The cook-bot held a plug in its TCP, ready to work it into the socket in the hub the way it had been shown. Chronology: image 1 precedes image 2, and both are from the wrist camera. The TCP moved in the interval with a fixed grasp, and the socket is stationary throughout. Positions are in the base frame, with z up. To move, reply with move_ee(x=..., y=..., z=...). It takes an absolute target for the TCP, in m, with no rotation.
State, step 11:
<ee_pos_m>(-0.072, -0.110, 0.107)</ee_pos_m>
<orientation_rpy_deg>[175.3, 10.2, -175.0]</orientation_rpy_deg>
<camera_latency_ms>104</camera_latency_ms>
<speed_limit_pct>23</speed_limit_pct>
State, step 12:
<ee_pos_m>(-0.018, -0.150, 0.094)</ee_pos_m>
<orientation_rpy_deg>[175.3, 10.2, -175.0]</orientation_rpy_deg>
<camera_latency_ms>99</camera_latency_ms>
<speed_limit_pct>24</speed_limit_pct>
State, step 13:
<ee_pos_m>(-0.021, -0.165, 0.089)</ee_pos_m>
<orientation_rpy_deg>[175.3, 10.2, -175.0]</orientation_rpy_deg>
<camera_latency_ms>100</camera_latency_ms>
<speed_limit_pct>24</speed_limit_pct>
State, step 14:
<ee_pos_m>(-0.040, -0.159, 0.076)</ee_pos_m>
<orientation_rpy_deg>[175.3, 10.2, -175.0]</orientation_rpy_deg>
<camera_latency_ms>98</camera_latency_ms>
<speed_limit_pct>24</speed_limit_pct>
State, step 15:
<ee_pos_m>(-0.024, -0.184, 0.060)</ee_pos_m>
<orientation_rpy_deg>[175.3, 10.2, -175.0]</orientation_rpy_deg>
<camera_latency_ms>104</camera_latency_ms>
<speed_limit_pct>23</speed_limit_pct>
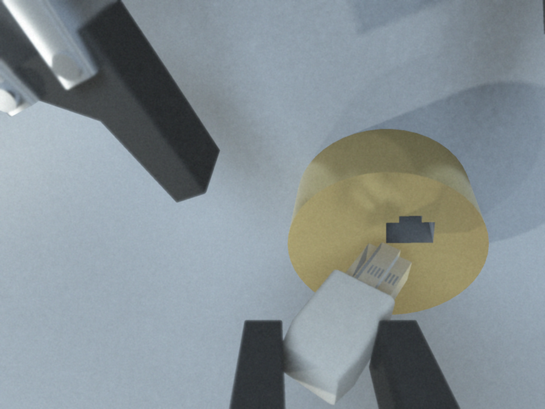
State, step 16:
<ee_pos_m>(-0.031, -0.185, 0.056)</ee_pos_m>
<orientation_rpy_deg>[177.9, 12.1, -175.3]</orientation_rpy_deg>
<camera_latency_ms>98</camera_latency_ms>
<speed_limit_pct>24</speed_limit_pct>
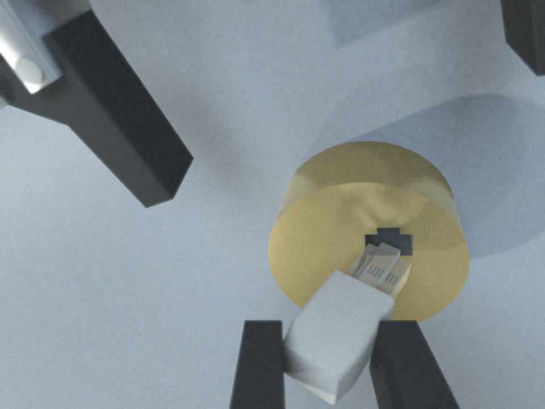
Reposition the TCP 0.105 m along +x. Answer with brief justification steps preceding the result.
Now at (-0.031, -0.185, 0.056)
Move by (0.105, 0.000, 0.000)
x: -0.031 + 0.105 = 0.074
y: -0.185 + 0.000 = -0.185
z: 0.056 + 0.000 = 0.056
So: move_ee(x=0.074, y=-0.185, z=0.056)
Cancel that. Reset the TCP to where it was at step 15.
move_ee(x=-0.024, y=-0.184, z=0.060)
